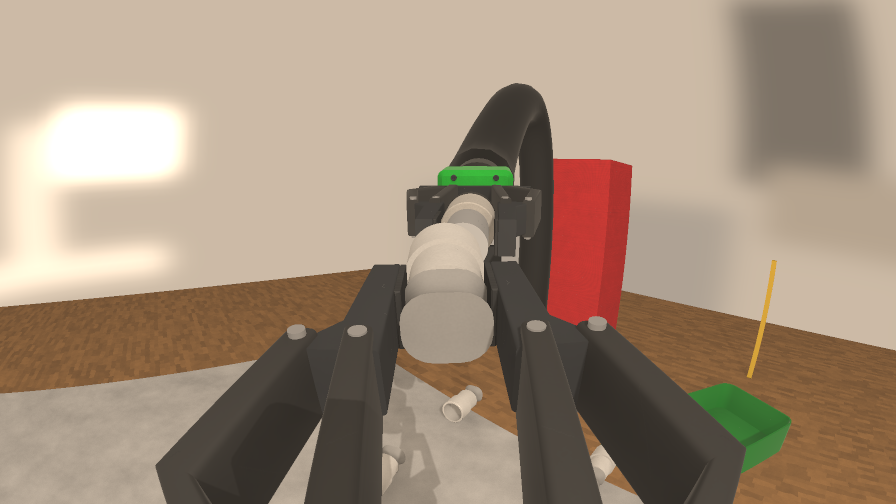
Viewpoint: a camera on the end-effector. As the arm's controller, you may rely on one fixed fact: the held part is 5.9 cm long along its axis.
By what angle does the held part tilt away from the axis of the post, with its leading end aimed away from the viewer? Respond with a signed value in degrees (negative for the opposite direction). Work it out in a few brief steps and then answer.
Leading end at (444, 257)
50 mm back along its center line: (446, 314)
If it were straight, that would be at (425, 309)
The difference has a component of 0.1 px toward the viewer
At about 2.88 px/mm, that's 0.1 / 2.88 = 0.0 mm
Its rear end leans asin(0.0 / 50) = 0° that way
=> 0
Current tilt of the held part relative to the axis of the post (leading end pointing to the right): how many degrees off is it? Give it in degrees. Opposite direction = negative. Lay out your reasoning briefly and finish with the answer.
Leading end at (444, 257)
50 mm back along its center line: (446, 314)
If it were straight, that would be at (425, 309)
The difference has a component of 21.6 px to the right
At about 3.27 px/mm, that's 21.6 / 3.27 = 6.6 mm
Its rear end leans asin(6.6 / 50) = 8° that way, so its leading end points to the left
=> -8
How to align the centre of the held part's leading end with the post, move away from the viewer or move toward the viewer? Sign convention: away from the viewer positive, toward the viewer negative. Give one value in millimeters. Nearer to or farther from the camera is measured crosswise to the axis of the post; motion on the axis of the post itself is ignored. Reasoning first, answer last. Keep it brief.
Leading end at (444, 257), post at (463, 246)
Gap along the axis ≈ 28.0 mm
Pushed straight on, it lands at (451, 239)
Its miss has a component of 4.0 px toward the viewer
Scale that way ≈ 1.94 px/mm
Offset = 4.0 / 1.94 = 2.1 mm
=> 2.1
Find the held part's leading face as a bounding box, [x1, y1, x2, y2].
[409, 222, 480, 289]
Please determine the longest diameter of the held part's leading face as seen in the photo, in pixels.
72 px
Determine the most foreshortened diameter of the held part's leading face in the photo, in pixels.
67 px
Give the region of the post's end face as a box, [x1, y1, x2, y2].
[438, 222, 487, 270]
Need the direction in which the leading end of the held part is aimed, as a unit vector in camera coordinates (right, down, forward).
[-0.02, -0.33, 0.94]
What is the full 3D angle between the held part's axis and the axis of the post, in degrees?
8°
